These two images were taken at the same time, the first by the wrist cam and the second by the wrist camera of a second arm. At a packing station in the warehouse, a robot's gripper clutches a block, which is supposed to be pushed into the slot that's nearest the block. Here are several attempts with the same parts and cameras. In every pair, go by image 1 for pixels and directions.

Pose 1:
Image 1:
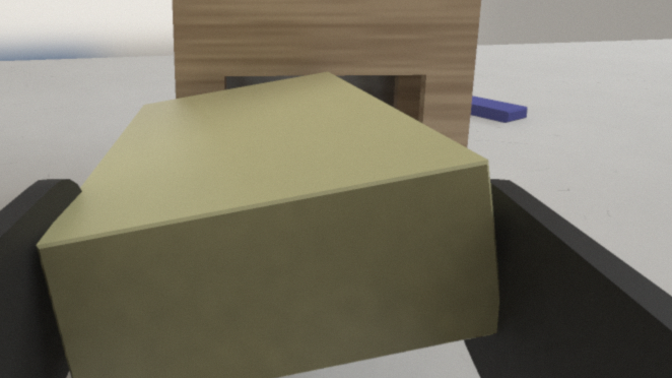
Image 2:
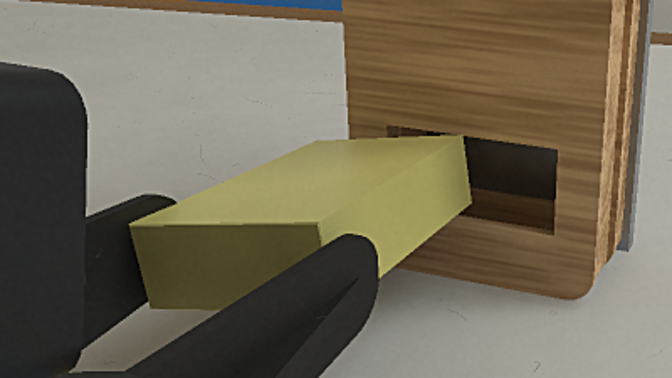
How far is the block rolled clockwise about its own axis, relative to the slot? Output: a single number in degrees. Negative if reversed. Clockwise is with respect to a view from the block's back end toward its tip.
-9.4
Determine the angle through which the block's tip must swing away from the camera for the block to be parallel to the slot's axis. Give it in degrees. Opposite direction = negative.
-2.3
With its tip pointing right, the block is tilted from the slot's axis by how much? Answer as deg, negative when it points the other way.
-3.1
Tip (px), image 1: [243, 126]

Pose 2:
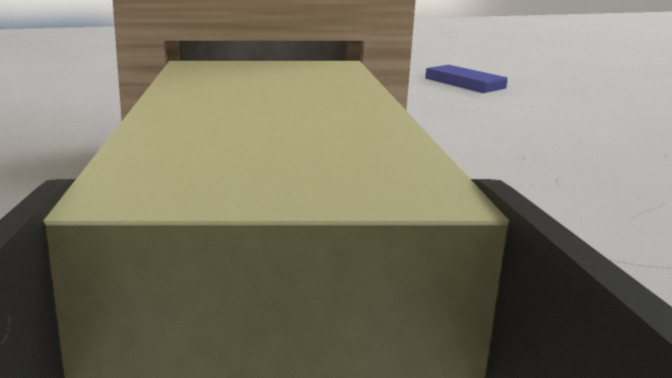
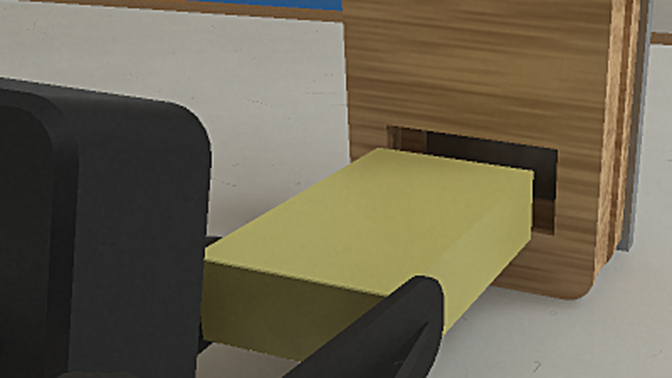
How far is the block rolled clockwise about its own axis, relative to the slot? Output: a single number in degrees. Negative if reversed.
0.0
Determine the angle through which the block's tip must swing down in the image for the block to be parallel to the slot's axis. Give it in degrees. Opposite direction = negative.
0.0
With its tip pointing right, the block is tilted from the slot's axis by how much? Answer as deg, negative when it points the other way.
0.0
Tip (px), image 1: [264, 99]

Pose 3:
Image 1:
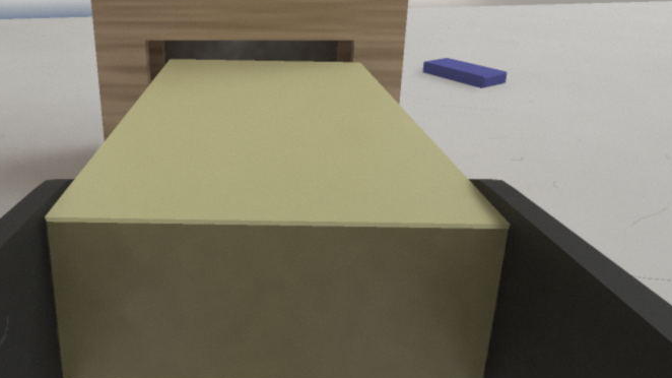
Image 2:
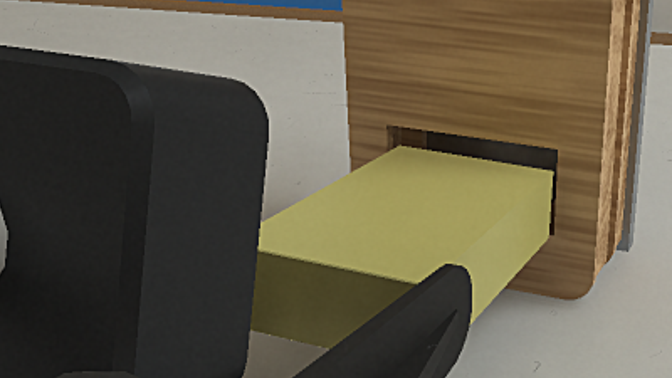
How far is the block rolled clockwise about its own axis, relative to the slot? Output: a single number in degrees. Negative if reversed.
1.0
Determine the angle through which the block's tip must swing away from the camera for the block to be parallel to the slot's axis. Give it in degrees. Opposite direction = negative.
-1.4
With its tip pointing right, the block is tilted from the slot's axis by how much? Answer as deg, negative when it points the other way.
-0.1
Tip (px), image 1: [264, 99]
